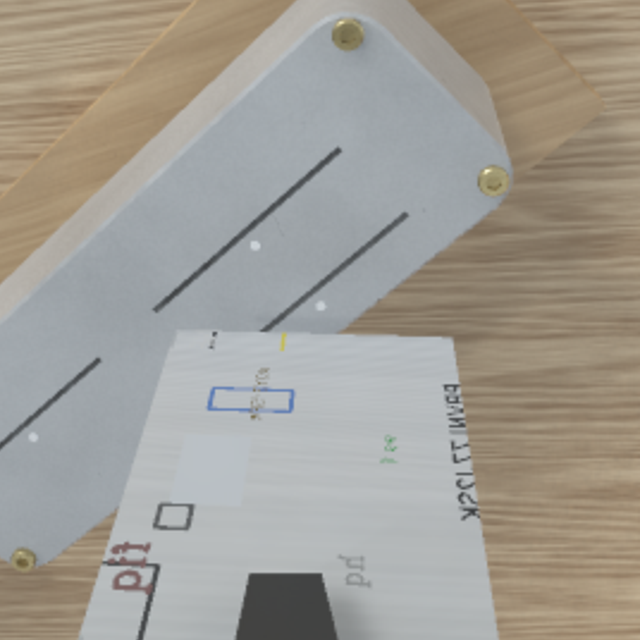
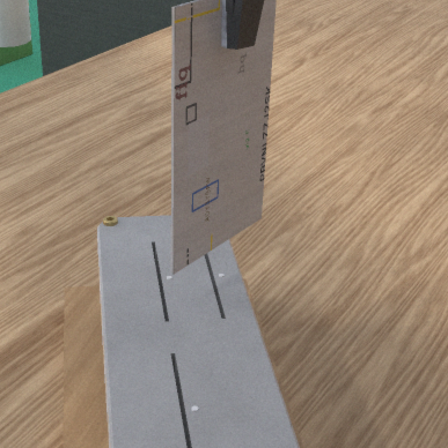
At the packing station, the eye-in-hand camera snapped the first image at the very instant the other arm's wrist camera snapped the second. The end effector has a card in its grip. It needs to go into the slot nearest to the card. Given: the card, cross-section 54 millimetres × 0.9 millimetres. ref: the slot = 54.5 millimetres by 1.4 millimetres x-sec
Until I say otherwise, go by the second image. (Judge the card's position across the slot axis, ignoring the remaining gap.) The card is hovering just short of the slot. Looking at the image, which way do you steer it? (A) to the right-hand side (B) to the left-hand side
B
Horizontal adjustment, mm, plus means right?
-2 mm
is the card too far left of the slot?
no
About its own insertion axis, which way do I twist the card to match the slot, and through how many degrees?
Counterclockwise, through 44 degrees.
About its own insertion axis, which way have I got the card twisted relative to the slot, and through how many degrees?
Clockwise, through 44 degrees.
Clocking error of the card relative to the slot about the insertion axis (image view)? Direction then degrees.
CW 44 deg
